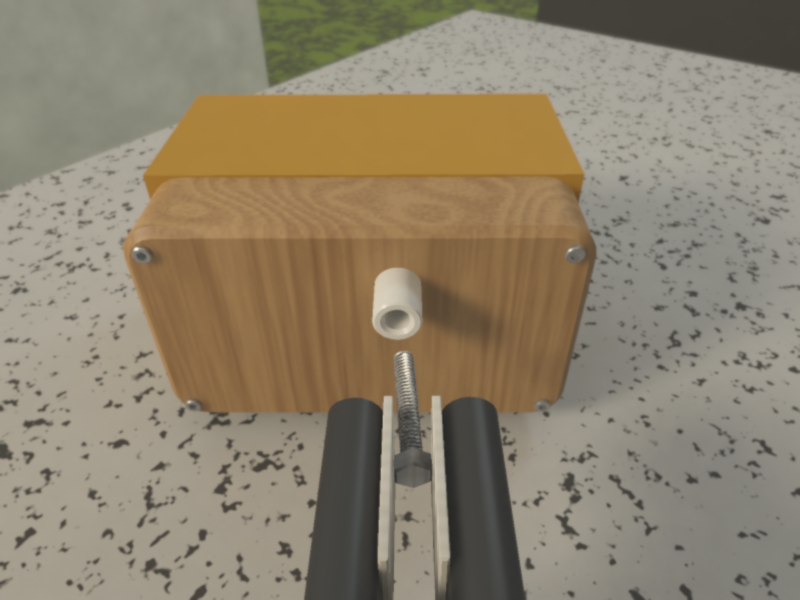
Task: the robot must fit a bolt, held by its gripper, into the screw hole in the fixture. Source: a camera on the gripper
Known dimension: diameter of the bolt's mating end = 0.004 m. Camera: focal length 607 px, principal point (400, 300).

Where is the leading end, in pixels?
(403, 357)
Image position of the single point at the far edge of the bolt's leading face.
(403, 364)
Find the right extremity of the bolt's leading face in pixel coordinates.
(413, 357)
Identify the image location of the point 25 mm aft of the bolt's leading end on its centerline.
(412, 465)
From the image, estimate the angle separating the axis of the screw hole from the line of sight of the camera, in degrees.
42°
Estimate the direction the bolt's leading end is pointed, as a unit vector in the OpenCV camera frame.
[-0.05, -0.64, 0.77]
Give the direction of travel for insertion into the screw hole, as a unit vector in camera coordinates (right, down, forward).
[0.01, -0.64, 0.77]
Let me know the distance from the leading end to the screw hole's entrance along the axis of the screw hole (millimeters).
7 mm
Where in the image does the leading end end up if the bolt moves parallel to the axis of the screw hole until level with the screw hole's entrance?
(403, 331)
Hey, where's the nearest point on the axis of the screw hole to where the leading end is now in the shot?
(396, 348)
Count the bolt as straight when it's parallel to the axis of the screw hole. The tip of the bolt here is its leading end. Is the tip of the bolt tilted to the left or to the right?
The tip is tilted to the left.
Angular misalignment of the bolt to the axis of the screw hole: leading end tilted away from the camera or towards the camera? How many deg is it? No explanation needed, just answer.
0°
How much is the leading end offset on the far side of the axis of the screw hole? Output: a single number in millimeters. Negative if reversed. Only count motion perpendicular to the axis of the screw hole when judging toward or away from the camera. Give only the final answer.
3
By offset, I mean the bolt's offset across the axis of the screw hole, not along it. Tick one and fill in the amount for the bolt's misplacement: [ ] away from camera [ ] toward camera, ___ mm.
Away from camera, 3 mm
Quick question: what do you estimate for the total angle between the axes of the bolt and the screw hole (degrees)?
4°
